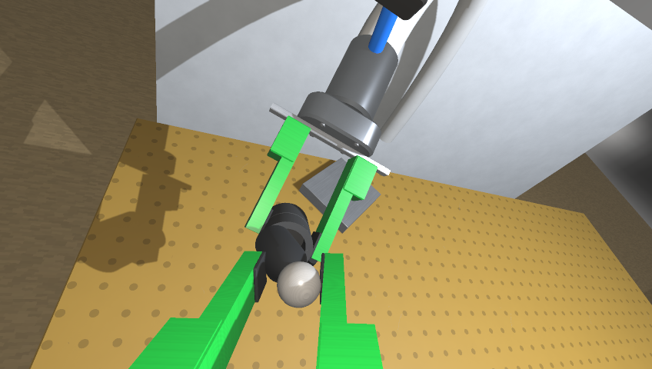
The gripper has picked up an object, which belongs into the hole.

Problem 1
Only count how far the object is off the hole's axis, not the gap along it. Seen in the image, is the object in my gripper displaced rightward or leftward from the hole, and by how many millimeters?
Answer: Leftward, 9.3 mm
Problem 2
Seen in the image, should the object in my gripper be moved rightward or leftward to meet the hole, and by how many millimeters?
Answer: Rightward, 9.3 mm
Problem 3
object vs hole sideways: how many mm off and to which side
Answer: 9.3 mm, left
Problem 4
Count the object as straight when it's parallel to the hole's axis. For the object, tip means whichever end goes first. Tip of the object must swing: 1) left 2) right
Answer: 2
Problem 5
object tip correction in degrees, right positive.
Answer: 15
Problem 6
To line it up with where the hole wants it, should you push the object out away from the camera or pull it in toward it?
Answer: Push out
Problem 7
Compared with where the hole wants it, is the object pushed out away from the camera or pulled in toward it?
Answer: Pulled in
